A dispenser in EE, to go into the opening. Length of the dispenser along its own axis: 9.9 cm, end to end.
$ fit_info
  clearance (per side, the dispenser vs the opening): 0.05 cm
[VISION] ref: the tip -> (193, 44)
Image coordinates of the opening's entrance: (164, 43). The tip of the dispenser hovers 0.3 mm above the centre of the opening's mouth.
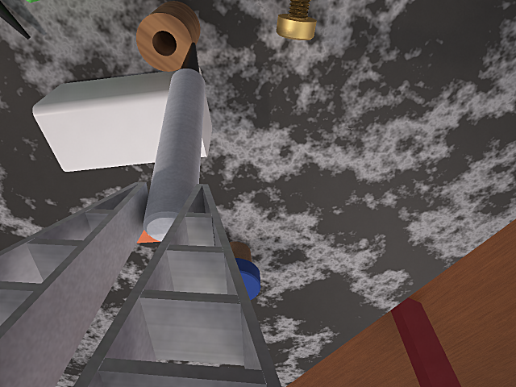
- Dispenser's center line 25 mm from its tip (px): (189, 73)
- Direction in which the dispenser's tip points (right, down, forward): [-0.07, -0.75, 0.66]
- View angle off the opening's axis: 18°
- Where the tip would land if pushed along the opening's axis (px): (193, 44)
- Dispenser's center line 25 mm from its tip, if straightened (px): (185, 60)
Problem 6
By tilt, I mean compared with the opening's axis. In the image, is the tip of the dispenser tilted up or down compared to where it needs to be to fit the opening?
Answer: up
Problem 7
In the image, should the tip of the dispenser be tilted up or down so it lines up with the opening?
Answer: down
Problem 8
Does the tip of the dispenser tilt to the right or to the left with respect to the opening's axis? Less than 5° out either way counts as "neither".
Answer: neither
